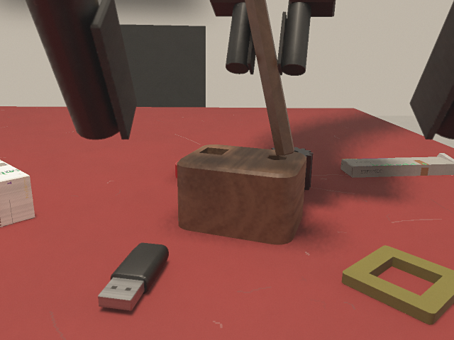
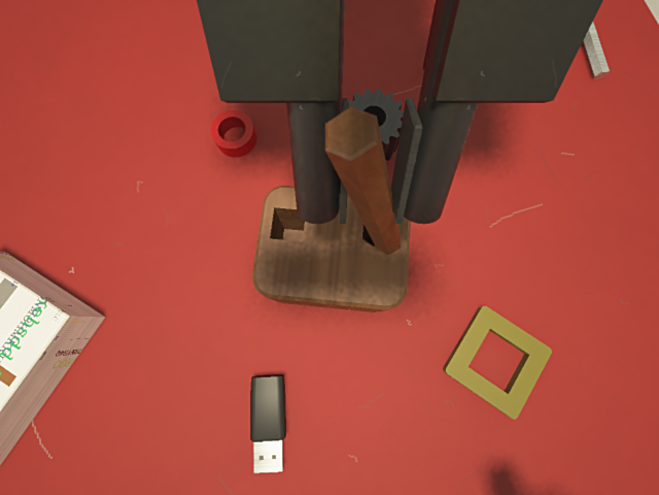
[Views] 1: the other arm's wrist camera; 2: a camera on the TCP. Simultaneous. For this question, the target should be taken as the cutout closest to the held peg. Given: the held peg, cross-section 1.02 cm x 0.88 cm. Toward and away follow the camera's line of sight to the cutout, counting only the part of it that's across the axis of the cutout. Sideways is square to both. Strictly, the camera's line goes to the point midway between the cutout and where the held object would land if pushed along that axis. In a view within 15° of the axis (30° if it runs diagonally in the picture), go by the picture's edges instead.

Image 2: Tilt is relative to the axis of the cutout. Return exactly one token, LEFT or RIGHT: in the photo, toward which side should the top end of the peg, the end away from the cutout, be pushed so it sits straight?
RIGHT
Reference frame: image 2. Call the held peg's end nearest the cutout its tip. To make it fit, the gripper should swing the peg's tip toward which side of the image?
Left
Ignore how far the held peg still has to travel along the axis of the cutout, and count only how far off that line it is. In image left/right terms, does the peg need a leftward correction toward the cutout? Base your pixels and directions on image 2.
Yes
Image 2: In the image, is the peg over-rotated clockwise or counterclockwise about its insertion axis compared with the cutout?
counterclockwise
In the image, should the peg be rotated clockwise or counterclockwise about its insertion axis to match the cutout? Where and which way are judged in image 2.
clockwise
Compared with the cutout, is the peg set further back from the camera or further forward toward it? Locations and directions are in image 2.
Further forward
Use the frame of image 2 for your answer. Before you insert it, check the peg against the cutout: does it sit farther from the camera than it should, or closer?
Closer
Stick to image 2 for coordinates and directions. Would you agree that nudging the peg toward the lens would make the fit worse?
Yes
